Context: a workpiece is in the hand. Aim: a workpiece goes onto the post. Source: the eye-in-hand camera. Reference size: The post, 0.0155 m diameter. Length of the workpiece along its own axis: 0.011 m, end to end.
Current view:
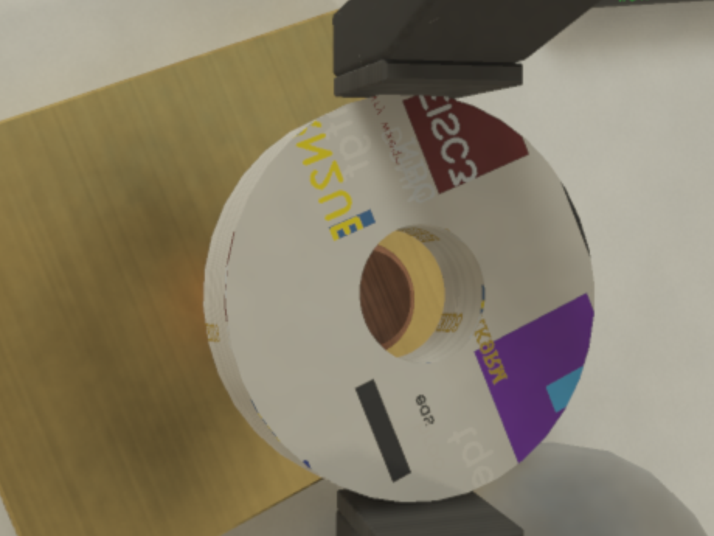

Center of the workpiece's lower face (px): (387, 293)
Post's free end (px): (367, 297)
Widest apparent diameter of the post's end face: 98 px
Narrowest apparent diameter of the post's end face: 88 px
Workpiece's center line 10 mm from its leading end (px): (421, 293)
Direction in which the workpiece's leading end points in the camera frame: [-0.36, 0.09, 0.93]
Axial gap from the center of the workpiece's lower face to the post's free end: 8 mm
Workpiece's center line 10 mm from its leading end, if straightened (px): (422, 289)
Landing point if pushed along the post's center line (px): (362, 296)
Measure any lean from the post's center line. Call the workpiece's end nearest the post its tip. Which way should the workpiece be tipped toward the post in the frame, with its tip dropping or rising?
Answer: dropping
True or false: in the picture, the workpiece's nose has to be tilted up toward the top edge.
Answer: False
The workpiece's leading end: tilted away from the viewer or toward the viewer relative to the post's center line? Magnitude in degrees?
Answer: Away, 1 degree
